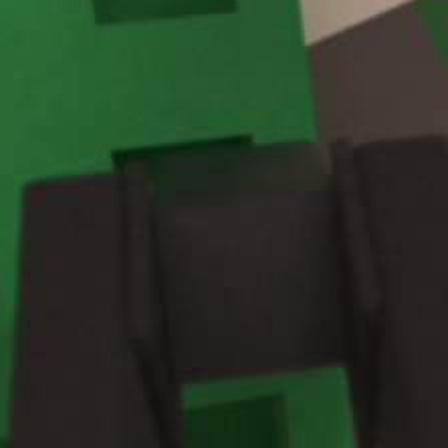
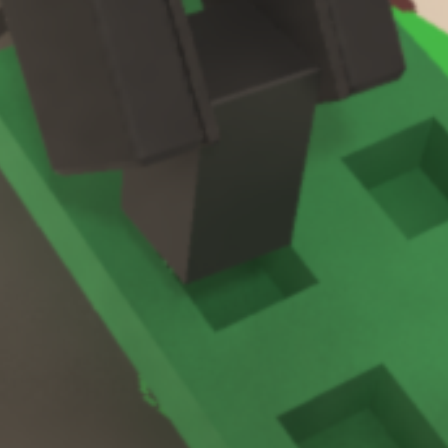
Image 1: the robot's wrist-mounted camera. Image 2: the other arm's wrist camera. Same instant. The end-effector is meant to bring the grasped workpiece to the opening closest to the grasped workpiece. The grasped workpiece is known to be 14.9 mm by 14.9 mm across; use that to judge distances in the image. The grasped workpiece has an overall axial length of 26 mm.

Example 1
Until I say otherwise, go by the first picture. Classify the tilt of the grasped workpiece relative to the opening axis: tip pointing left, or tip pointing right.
Right
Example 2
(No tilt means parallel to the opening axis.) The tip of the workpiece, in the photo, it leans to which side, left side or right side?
right
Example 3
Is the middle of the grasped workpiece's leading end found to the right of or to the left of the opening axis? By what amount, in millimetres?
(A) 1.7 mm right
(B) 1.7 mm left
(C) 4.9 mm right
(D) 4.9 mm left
C
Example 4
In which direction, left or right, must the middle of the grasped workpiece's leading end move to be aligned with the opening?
Left
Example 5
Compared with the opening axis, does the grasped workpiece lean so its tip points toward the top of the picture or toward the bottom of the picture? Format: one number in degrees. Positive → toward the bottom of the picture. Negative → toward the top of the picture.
-9
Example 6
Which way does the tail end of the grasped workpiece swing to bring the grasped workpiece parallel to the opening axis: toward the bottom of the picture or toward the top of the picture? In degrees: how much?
Up, 9 degrees
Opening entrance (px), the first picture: (190, 212)
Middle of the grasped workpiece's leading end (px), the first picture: (245, 217)
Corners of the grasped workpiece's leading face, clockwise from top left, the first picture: (163, 154), (310, 138), (324, 278), (181, 295)
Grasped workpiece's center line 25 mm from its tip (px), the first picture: (253, 285)
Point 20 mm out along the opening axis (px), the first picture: (206, 225)
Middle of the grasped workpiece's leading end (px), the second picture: (204, 228)
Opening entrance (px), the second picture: (234, 263)
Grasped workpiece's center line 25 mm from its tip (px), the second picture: (225, 55)
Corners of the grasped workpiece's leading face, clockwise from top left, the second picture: (120, 210), (223, 173), (290, 246), (184, 287)
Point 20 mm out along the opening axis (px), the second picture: (249, 160)
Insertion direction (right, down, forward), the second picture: [-0.03, 0.53, 0.85]
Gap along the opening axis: 9.6 mm
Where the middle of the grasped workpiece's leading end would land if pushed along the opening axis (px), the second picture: (199, 275)
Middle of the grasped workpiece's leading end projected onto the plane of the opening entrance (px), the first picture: (235, 211)
